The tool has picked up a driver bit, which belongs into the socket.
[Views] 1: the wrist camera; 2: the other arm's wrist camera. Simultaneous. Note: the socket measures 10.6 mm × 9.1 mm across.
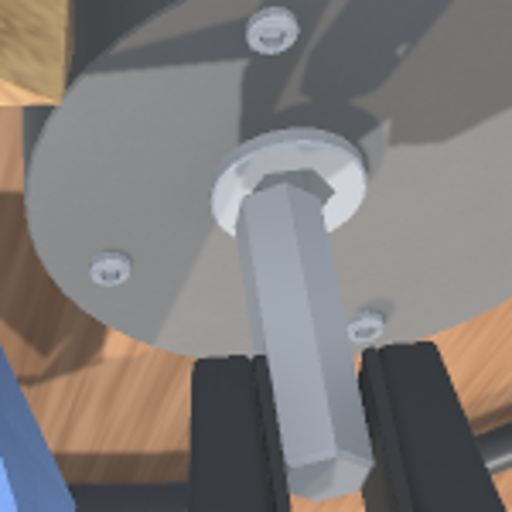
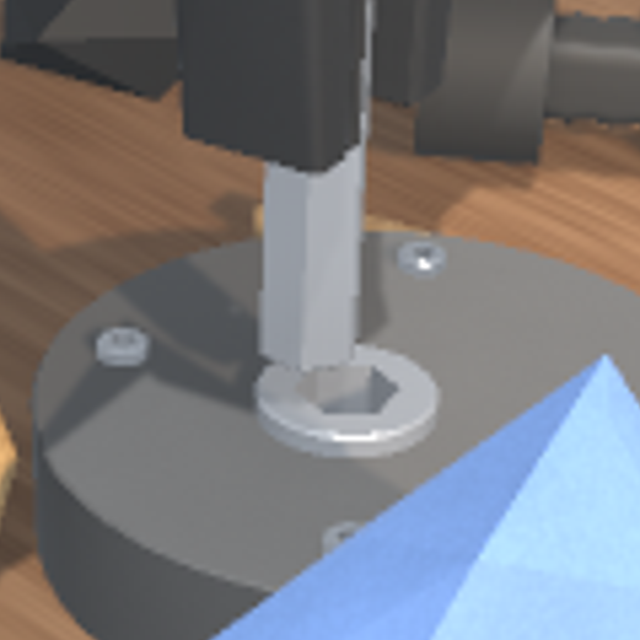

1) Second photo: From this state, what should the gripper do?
Twist the driver bit 18° clockwise, as seen from its back end. Shift the driver bit 4 mm to the right. Then slide it straight in.
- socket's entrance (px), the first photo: [288, 197]
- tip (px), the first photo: [275, 208]
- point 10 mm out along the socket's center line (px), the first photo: [301, 264]
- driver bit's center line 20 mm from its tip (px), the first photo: [301, 352]
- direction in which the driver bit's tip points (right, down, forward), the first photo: [0.00, -0.81, 0.59]
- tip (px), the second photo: [308, 350]
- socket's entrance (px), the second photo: [347, 388]
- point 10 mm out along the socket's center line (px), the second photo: [351, 297]
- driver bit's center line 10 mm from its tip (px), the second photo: [312, 257]
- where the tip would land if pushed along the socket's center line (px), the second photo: [307, 389]
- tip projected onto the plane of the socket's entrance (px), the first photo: [270, 180]
